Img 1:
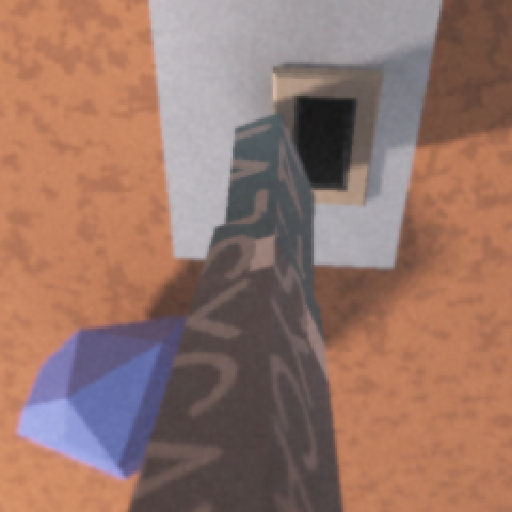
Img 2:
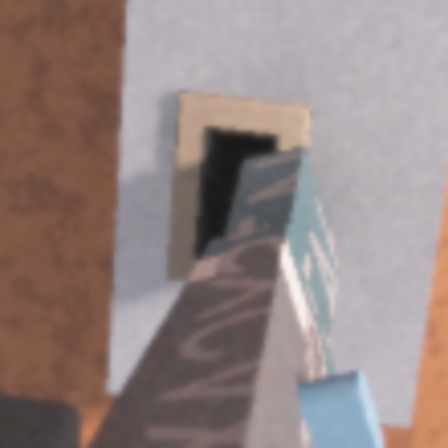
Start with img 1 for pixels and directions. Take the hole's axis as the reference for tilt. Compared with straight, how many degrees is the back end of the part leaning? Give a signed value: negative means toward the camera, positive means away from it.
-5°

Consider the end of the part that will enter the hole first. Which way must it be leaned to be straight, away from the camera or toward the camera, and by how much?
Toward the camera, 5°

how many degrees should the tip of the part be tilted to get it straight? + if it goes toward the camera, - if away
+5°

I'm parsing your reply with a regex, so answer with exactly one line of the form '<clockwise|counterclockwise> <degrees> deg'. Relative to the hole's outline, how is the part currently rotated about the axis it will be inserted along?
counterclockwise 22 deg

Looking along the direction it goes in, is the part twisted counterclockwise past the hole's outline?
Yes.

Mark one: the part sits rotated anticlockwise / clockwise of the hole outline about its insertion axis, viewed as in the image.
anticlockwise

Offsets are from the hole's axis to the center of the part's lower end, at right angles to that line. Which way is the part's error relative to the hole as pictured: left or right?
Left
